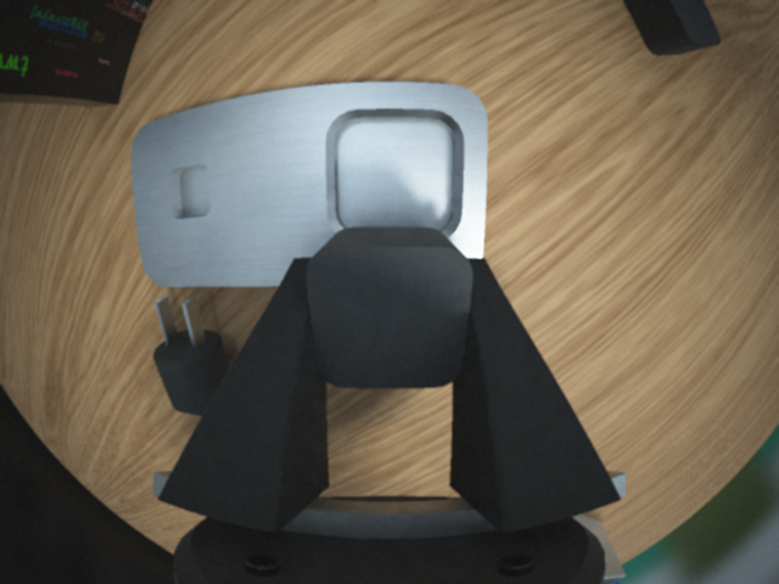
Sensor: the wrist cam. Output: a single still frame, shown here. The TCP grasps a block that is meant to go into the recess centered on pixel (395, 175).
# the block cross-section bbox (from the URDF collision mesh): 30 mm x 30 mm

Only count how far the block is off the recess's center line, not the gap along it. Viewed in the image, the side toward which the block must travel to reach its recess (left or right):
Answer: Right
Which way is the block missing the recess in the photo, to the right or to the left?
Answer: It's missing it to the left.
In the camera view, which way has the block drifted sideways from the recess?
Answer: To the left
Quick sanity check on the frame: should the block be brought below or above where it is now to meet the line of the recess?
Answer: Above
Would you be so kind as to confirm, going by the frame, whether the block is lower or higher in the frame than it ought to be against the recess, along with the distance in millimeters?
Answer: Lower, 27.6 mm
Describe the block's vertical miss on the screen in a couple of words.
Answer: Too far down
